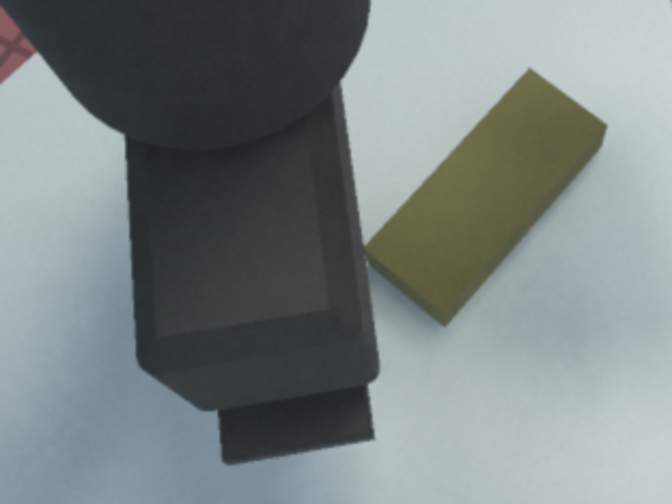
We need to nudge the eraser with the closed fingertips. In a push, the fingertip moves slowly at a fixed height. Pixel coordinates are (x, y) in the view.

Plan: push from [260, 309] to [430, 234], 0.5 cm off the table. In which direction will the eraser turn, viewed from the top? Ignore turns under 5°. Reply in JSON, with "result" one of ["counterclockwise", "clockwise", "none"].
{"result": "none"}
